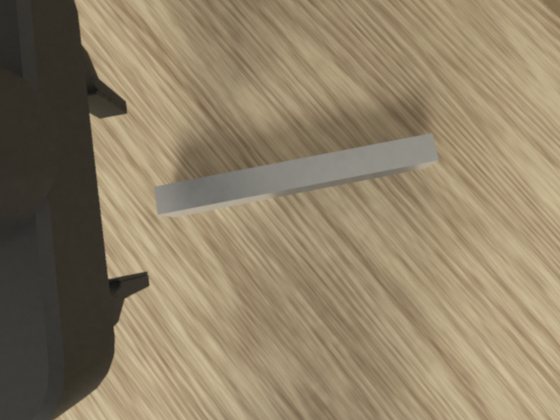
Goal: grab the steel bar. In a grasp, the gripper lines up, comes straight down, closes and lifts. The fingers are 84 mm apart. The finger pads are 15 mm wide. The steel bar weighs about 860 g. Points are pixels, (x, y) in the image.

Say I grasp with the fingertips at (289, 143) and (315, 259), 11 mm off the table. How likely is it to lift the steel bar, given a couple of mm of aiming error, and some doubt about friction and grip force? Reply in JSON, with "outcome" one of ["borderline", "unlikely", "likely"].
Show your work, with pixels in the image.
Way in: clear.
The fingers overlap it by 21 mm from their tips.
Width at the pads: 18 mm
Once gripped, the pads press on it head-on.
Weight: about 860 g
Center of mass: (297, 177), 1 mm horizontally from the middle of where it's gripped
The pads can hold that.
Answer: {"outcome": "likely"}
